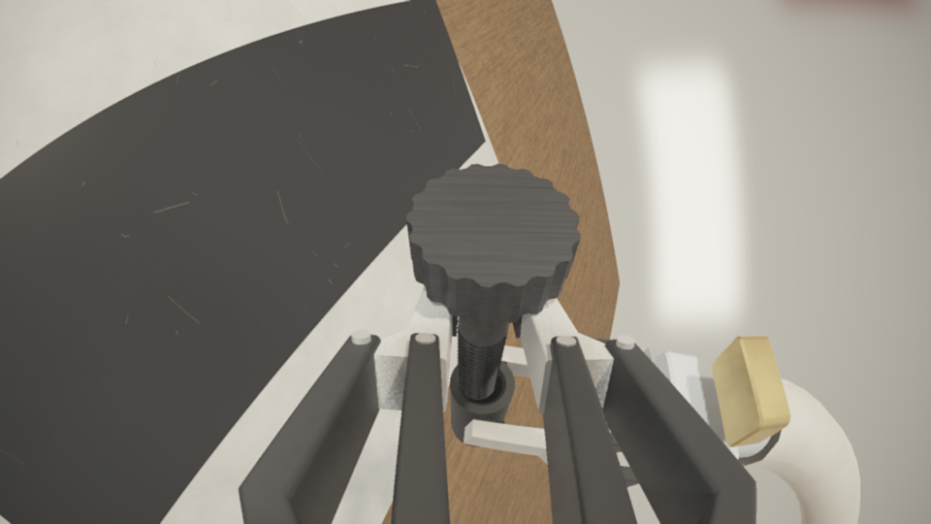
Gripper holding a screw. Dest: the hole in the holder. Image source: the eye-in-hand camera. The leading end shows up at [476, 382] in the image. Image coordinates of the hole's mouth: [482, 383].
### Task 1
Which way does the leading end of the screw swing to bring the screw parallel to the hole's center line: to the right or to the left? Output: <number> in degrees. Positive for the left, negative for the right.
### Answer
0
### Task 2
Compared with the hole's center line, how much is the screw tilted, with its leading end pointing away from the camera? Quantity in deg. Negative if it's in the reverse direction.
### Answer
0
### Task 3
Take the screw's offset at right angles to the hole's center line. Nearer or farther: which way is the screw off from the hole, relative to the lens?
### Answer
Nearer
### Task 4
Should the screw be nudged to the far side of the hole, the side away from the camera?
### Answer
Yes
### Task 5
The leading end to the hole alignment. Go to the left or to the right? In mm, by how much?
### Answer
3 mm right
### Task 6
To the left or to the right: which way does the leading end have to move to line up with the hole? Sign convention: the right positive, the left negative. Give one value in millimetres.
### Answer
3
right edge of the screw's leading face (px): [494, 384]
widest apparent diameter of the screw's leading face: 36 px
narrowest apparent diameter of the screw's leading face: 33 px
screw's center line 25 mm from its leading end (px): [479, 361]
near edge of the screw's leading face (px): [474, 399]
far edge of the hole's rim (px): [484, 365]
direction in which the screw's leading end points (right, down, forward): [-0.02, 0.64, 0.77]
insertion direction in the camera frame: [-0.02, 0.64, 0.77]
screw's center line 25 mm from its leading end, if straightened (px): [479, 361]
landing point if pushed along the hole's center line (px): [476, 384]
